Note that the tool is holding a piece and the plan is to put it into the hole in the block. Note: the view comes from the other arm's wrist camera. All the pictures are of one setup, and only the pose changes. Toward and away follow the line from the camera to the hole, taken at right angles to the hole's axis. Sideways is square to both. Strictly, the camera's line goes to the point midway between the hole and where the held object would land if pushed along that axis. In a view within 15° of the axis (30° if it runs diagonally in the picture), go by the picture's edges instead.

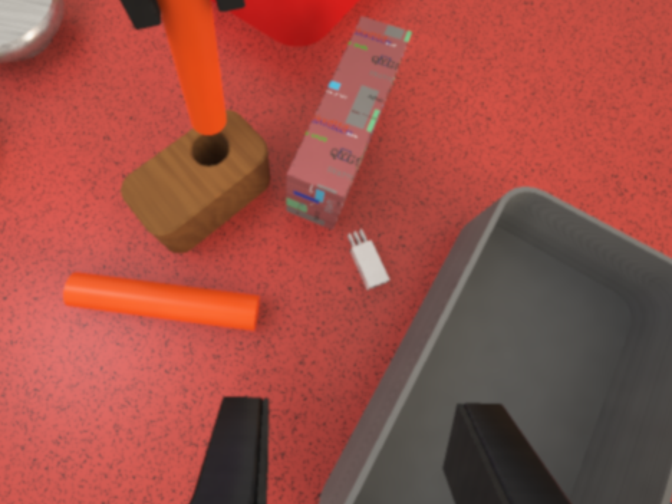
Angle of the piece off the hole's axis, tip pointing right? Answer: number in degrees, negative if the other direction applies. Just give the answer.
-3.4
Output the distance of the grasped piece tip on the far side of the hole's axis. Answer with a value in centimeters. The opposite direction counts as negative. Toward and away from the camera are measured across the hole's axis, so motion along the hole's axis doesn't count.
+0.92
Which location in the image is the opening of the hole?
(209, 148)
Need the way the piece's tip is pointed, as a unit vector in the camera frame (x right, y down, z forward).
[-0.04, 0.38, 0.92]

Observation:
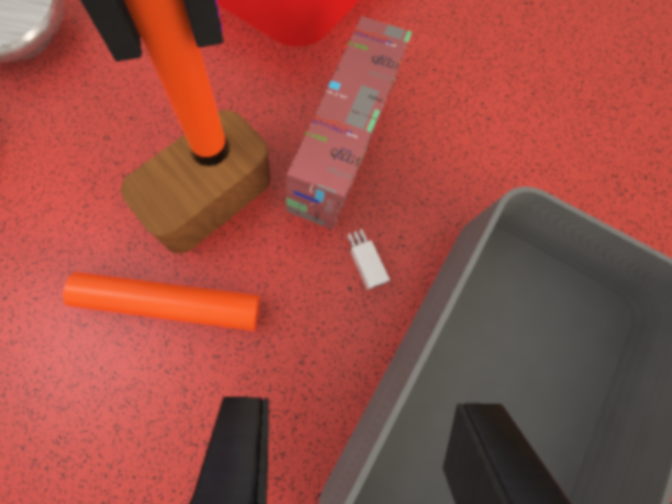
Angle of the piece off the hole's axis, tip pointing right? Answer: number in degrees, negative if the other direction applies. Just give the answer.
0.0
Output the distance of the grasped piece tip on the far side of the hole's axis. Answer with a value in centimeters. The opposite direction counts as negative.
0.00
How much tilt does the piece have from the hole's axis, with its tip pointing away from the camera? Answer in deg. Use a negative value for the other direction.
0.0
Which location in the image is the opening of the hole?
(209, 148)
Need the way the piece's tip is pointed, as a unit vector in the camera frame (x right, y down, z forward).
[0.02, 0.38, 0.93]

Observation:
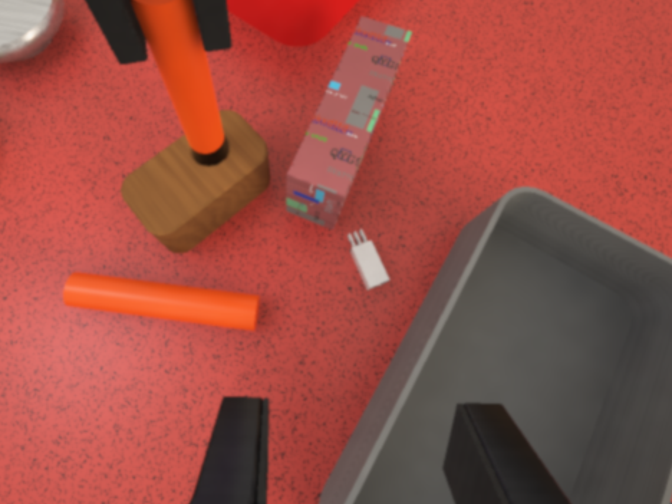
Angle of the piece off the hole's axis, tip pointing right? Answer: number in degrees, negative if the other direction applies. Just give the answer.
-1.2
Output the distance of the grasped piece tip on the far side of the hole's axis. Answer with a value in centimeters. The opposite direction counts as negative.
+0.02
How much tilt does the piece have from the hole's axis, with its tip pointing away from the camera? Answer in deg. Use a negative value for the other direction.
+3.6
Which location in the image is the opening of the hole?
(209, 148)
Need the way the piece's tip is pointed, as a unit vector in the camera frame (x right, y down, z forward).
[-0.02, 0.33, 0.94]

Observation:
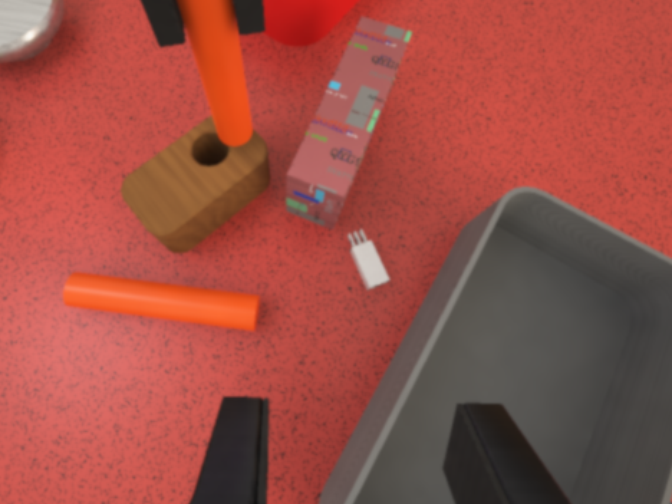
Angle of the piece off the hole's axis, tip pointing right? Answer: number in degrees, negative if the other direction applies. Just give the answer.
0.0
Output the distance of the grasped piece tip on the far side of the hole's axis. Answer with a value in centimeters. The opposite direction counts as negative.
+0.20
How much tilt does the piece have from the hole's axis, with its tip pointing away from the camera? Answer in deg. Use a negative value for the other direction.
0.0
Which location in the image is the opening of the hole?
(209, 148)
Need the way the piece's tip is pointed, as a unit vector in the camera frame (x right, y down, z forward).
[0.02, 0.38, 0.93]

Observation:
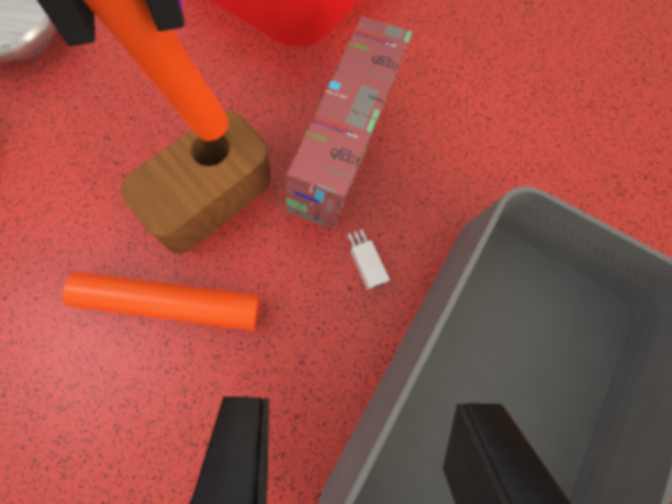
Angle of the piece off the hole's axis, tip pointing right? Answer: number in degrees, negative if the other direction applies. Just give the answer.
+10.7
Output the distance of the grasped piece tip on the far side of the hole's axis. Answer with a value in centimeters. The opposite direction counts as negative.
+0.53
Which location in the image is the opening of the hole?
(209, 148)
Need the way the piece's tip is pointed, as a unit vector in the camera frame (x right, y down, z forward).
[0.21, 0.34, 0.92]

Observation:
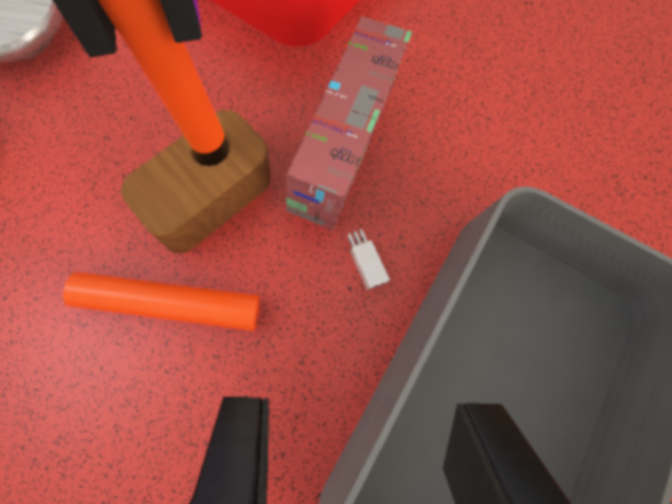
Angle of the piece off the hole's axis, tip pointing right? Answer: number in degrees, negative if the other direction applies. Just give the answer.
+4.5
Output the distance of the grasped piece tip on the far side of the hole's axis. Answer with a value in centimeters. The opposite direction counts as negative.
+0.05
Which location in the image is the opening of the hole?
(209, 148)
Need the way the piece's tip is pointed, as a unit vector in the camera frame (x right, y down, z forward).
[0.10, 0.36, 0.93]

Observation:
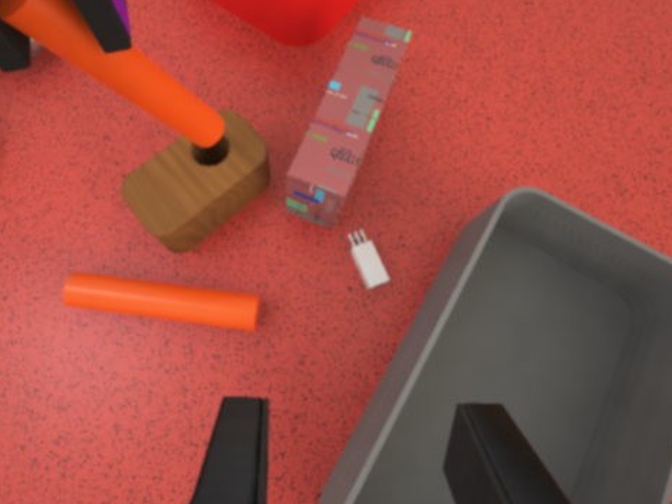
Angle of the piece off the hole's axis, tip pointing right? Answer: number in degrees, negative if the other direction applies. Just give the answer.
+23.3
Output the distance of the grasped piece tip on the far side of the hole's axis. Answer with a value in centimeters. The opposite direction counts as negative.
+0.02
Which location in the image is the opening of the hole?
(209, 148)
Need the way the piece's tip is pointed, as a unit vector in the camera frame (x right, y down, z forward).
[0.42, 0.29, 0.86]

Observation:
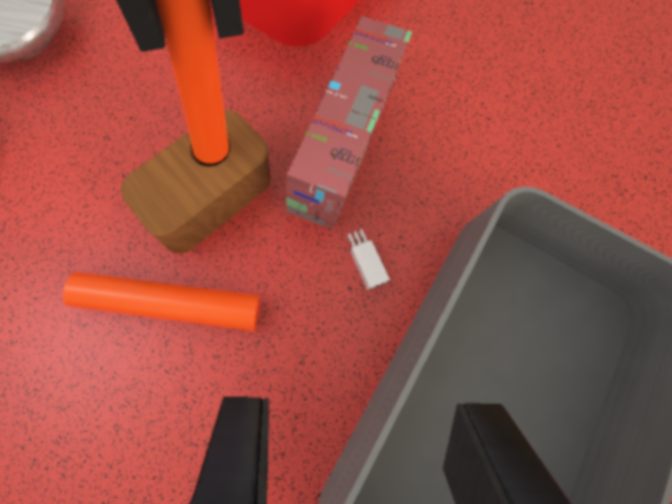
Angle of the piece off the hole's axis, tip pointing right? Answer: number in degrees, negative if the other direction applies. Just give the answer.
-5.3
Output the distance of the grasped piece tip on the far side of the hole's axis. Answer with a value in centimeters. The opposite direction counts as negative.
-0.21
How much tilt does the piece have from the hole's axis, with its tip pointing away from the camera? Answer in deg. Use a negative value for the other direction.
-6.6
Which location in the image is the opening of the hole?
(209, 148)
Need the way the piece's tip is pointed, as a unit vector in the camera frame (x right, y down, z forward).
[-0.02, 0.50, 0.86]
